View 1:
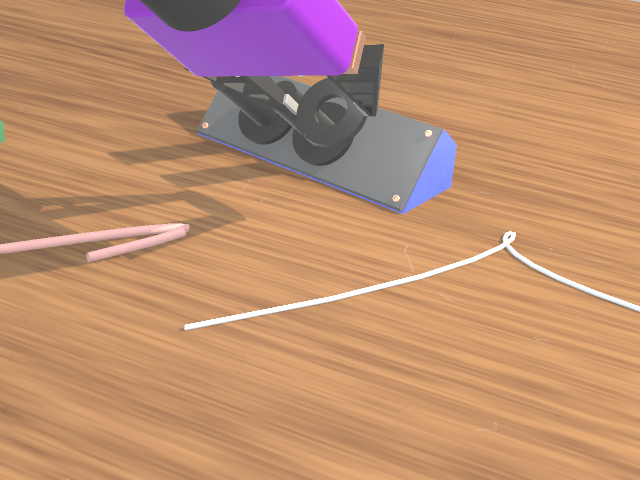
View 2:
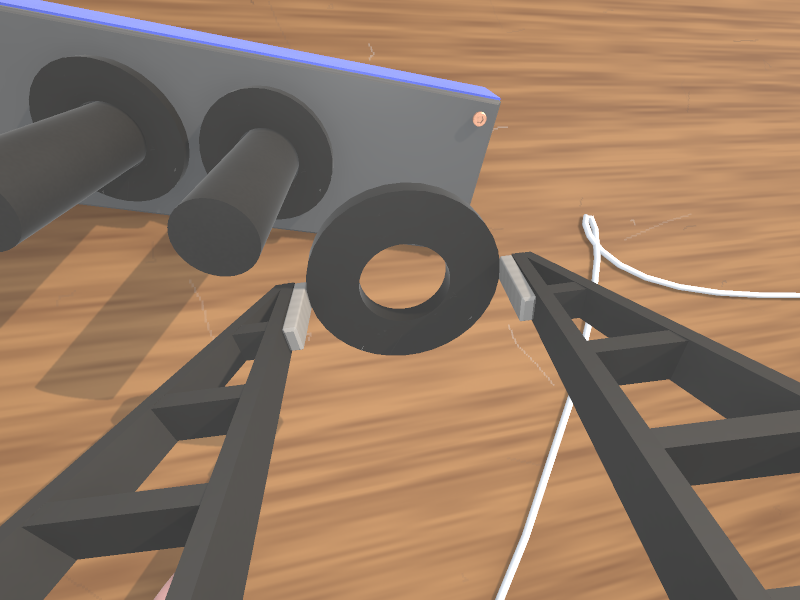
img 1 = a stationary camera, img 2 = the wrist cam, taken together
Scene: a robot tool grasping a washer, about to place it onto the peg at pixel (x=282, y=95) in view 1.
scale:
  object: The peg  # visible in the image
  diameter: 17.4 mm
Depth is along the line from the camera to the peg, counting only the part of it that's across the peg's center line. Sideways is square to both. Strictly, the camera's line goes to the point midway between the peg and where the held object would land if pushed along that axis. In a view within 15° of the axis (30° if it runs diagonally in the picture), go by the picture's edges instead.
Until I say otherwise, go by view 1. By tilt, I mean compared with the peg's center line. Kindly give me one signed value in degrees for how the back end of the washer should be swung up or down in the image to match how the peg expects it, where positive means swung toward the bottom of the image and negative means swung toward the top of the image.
+3°
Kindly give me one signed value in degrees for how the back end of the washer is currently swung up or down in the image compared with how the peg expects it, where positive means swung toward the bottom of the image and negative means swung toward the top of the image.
-3°
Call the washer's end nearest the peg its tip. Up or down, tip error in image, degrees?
Down 3°
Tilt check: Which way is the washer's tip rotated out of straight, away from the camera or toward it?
The tip is rotated 2° away from the camera.
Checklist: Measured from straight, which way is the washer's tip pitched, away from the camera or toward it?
The tip is pitched 2° away from the camera.
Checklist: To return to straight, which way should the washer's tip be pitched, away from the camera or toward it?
The tip should be pitched 2° toward the camera.
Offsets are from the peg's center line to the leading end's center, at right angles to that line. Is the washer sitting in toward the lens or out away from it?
in
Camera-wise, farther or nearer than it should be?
Nearer
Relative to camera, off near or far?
Near
